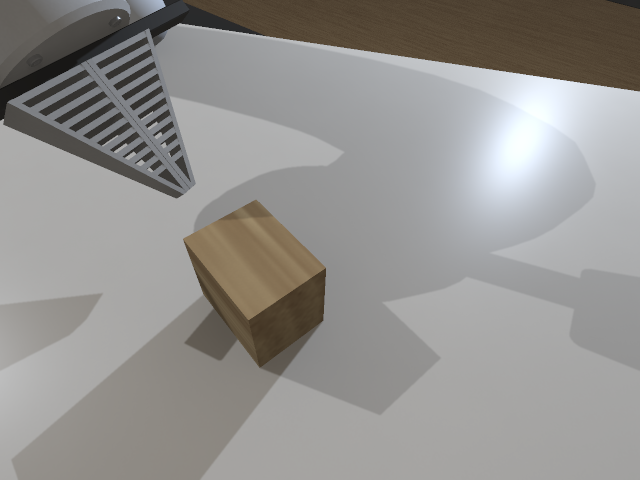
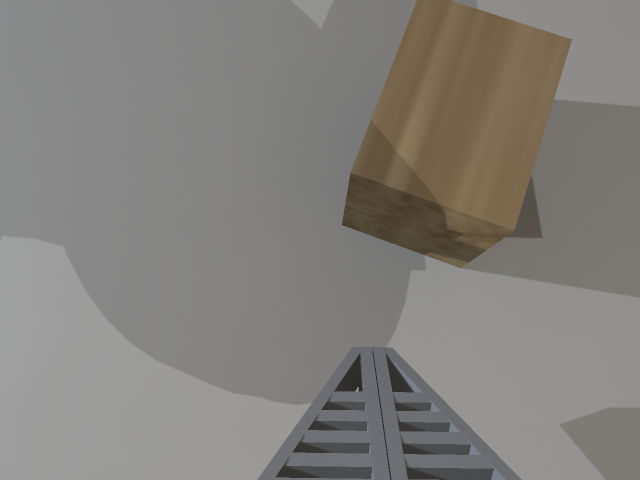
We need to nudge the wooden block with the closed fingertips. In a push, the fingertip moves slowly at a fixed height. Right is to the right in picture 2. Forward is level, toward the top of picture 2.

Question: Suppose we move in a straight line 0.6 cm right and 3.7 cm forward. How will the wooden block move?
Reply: It slides, and turns clockwise by about 5° (seen from above).
